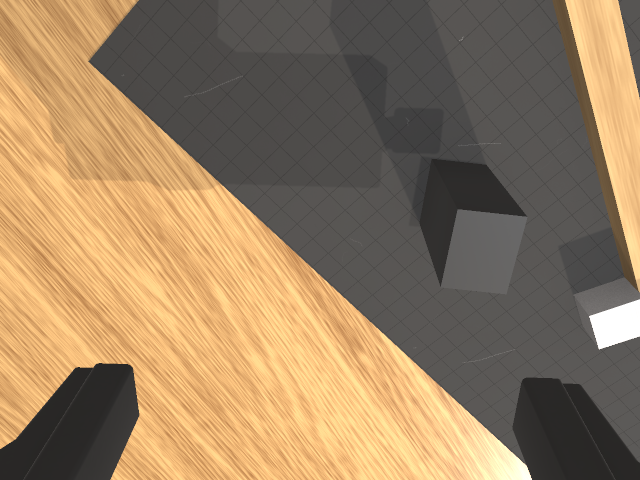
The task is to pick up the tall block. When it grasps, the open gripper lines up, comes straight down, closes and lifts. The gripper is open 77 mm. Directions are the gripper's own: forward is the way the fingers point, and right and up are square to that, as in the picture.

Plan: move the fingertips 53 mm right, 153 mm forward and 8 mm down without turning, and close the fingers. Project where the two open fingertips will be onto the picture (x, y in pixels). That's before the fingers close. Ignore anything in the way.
(363, 188) and (536, 193)

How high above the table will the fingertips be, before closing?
44 mm

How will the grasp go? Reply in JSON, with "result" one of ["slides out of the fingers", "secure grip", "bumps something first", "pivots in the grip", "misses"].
{"result": "secure grip"}
